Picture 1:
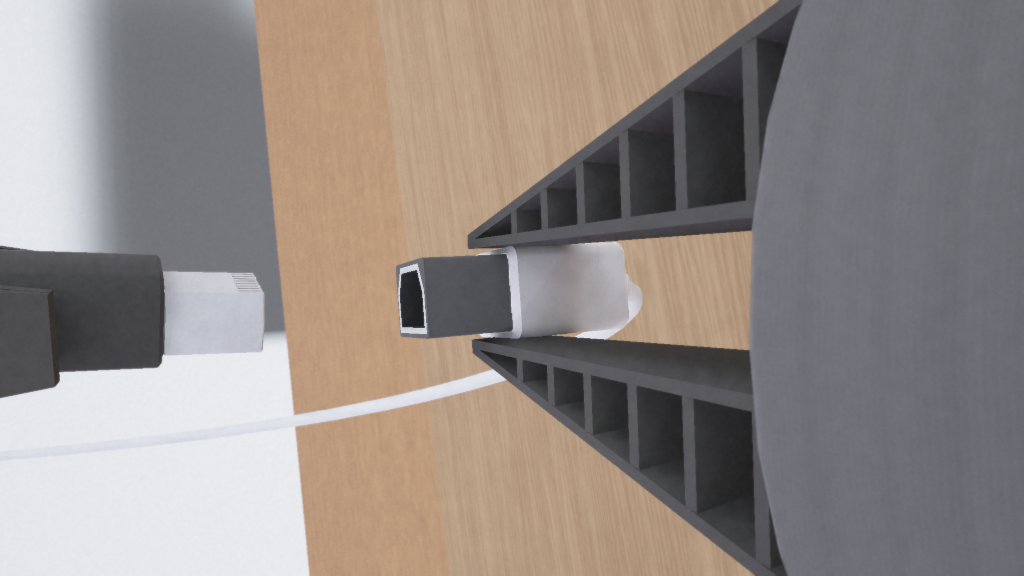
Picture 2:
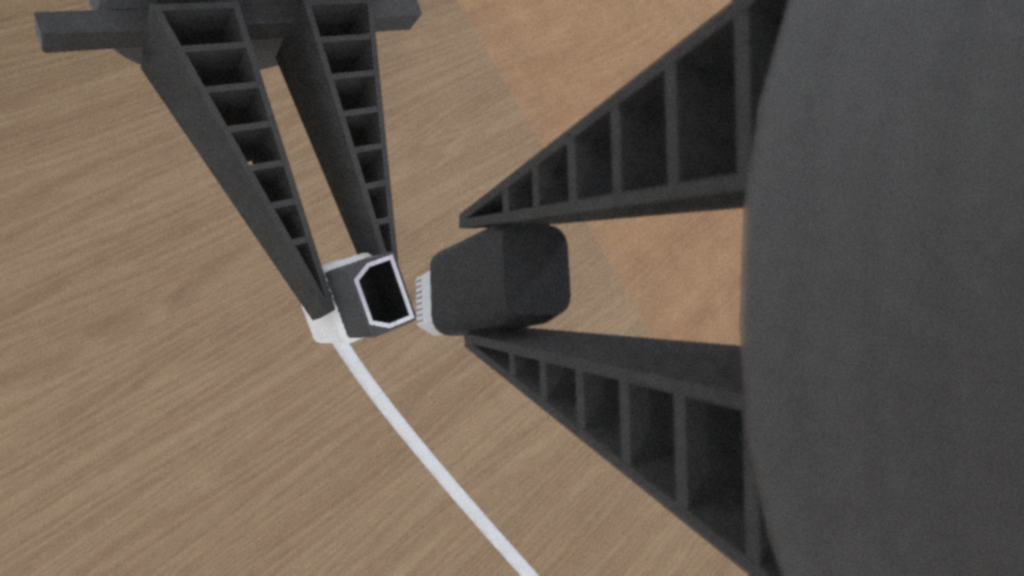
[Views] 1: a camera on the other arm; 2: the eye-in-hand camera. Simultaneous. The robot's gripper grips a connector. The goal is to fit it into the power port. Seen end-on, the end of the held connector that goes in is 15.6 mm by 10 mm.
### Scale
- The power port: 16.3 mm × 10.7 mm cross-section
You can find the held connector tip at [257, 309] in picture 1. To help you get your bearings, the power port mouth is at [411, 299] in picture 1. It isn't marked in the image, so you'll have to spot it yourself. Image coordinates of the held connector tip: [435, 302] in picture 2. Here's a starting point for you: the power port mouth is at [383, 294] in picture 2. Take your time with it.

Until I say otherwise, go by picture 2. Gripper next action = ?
Swing the connector's tail end 6° toward the bottom of the picture and 5° further from the camera, pivoting on its tip. Twist it 22° anticlockwise, as seen from its tail end. Move the connector 3.6 mm toward the top of the picture and 0.7 mm nearer to the camera. Then push it straight in.
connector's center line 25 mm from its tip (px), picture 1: [91, 310]
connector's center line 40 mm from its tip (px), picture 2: [519, 274]
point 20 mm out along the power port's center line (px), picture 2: [417, 289]
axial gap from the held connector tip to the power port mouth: 27.2 mm
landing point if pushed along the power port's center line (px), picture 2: [386, 307]
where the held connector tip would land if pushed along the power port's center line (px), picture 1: [405, 299]
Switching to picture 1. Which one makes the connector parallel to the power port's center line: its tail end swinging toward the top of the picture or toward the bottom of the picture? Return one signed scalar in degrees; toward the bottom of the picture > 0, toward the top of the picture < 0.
+4
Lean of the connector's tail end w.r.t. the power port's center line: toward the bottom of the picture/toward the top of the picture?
up
